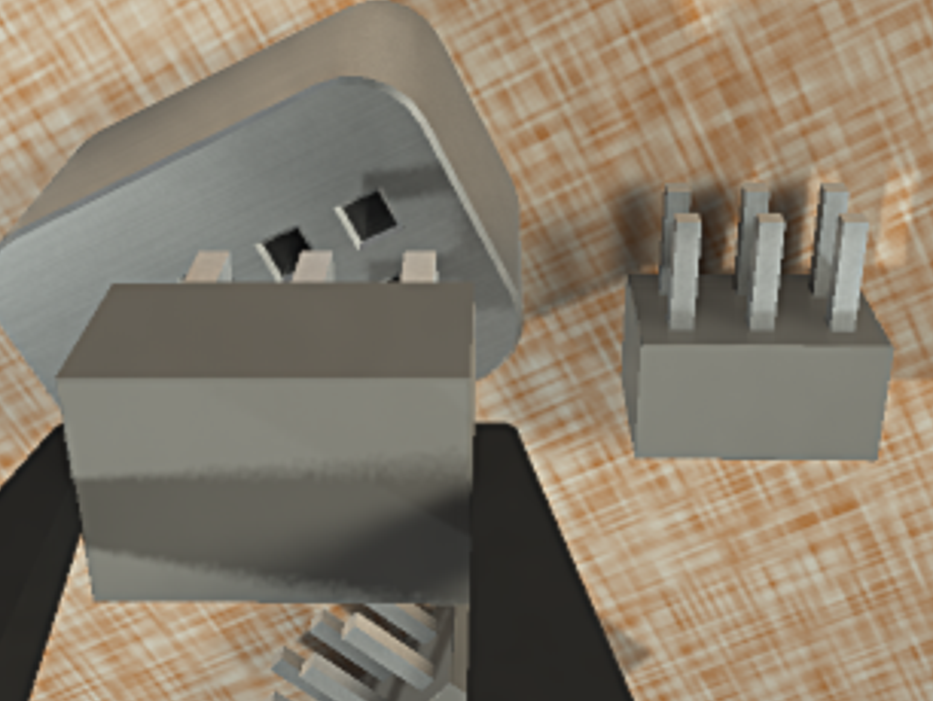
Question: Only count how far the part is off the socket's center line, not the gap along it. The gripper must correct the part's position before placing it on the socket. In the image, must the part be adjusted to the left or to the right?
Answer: To the left
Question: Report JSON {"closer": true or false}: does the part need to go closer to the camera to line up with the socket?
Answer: {"closer": false}
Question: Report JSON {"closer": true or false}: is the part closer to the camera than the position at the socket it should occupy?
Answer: {"closer": true}
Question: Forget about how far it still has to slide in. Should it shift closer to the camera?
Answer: No
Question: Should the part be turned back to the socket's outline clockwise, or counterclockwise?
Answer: counterclockwise
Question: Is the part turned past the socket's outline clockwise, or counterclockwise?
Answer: clockwise
